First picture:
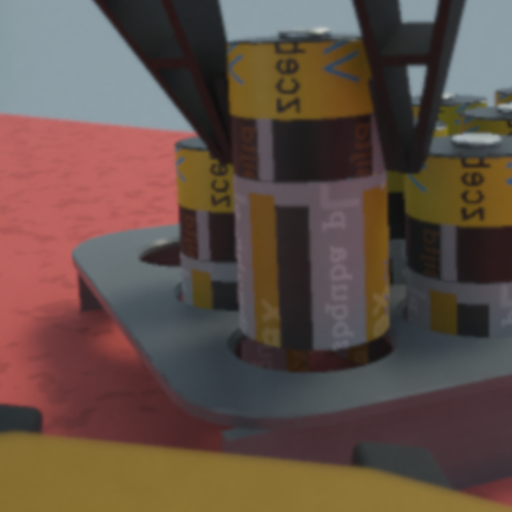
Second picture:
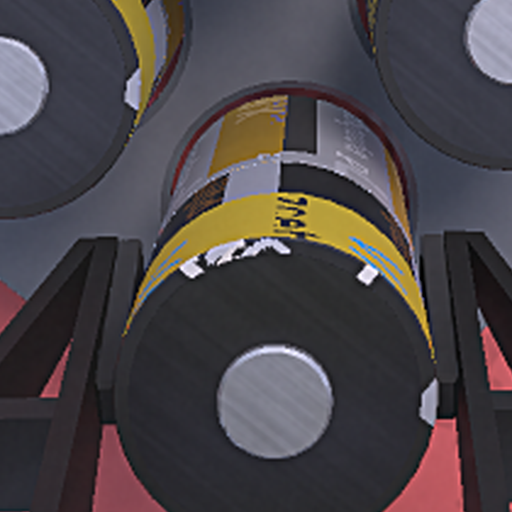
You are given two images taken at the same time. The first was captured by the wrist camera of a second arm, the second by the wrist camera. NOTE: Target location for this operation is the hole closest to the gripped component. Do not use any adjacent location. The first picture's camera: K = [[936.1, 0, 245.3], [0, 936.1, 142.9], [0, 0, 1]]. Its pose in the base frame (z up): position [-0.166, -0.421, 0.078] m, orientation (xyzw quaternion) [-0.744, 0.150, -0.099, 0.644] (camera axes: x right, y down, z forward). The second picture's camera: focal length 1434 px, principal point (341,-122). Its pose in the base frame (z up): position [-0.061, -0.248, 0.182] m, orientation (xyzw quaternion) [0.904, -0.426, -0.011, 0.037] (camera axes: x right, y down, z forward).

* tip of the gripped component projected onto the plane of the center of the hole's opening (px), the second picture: (289,200)
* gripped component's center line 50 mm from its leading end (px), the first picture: (304,37)
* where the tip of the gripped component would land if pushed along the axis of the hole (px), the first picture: (314,337)
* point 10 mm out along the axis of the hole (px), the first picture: (310,283)
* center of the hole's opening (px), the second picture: (289,207)
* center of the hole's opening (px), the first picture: (312,339)
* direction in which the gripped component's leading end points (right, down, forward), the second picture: [-0.01, -0.07, 1.00]
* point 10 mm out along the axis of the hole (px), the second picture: (287,235)
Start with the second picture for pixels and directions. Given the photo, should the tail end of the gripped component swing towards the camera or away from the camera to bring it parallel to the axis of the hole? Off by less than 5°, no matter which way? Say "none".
none
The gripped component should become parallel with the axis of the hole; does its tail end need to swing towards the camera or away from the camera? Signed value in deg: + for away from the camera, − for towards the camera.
0
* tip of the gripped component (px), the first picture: (314,324)
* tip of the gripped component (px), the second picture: (289,206)
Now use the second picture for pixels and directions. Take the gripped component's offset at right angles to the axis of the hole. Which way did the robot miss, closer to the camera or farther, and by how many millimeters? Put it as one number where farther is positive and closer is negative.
-1 mm
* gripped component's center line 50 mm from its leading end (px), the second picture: (275,397)
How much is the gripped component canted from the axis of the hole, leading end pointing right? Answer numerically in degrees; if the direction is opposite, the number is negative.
0
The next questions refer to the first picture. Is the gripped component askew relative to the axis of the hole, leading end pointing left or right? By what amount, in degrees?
0°
